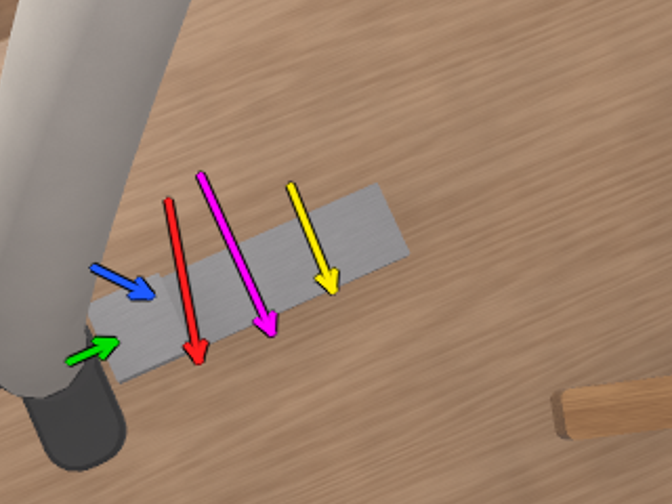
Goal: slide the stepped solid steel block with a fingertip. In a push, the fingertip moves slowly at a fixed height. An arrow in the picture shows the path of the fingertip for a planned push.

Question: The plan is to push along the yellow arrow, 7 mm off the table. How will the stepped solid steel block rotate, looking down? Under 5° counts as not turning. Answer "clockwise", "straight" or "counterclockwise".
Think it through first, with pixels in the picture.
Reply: The push goes from (290, 185) to (332, 290).
In the picture, it goes mostly down.
The center of mass is at (210, 299).
The push's line passes right of the center of mass.
Pushing down, right of the center of mass, turns it clockwise.
Answer: clockwise
